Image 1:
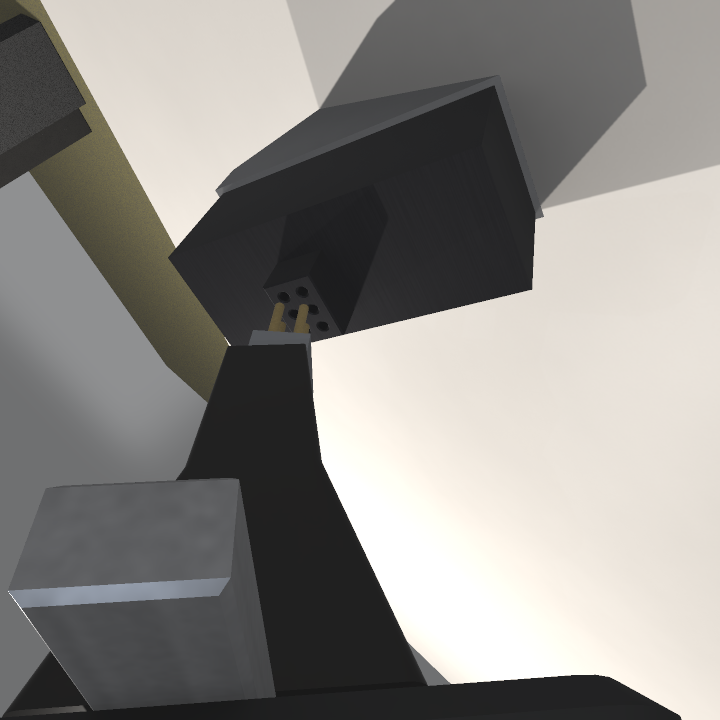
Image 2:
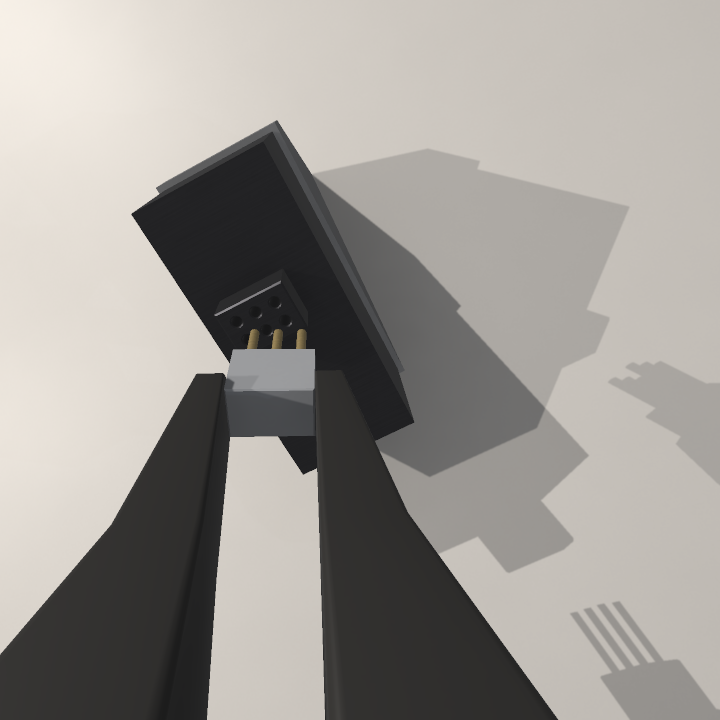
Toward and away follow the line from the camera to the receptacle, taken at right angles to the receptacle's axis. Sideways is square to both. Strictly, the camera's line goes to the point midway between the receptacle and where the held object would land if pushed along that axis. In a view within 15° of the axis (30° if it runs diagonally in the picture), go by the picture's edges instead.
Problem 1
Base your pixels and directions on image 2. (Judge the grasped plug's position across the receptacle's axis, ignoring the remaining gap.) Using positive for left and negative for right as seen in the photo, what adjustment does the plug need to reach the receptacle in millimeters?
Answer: +4.7 mm
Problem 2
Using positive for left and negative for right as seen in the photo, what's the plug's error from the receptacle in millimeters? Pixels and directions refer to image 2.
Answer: -4.7 mm
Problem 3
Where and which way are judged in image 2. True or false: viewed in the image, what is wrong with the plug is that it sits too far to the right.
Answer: True
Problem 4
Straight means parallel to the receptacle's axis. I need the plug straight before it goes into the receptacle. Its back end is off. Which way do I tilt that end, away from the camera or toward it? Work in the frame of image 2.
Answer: Toward the camera.
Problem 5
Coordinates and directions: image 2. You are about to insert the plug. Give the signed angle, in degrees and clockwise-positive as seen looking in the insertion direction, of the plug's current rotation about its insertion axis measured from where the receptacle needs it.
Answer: +27°
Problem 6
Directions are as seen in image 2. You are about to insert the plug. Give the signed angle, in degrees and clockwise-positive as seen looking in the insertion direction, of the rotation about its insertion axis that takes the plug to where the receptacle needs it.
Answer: -27°
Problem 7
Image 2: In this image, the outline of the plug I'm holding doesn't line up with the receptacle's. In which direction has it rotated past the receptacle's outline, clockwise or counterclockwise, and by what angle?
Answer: Clockwise, 27°.
